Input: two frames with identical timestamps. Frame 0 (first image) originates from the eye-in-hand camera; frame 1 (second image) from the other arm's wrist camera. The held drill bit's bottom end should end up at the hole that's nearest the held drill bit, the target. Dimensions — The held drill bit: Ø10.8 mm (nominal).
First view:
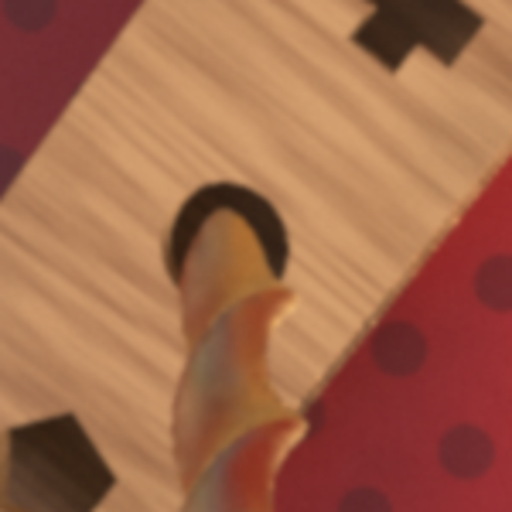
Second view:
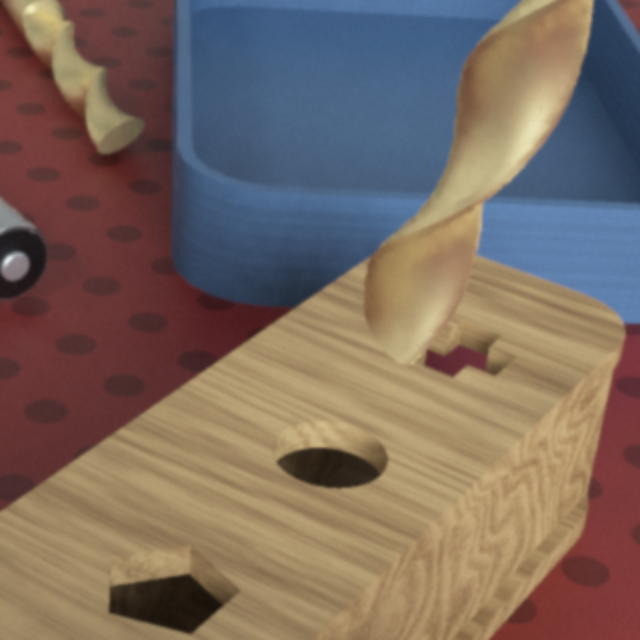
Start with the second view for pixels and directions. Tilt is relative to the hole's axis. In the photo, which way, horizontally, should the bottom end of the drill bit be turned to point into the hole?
Right
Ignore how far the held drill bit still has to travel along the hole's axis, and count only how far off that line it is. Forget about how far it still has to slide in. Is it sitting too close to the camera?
No
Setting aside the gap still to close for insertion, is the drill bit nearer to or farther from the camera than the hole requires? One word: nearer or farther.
farther
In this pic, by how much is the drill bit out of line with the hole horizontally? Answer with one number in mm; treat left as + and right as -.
-4.9 mm
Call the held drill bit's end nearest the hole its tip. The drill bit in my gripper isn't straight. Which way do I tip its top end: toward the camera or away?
Away from the camera.
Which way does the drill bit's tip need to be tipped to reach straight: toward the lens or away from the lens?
Toward the lens, by 11°.
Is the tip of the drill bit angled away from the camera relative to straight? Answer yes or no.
yes
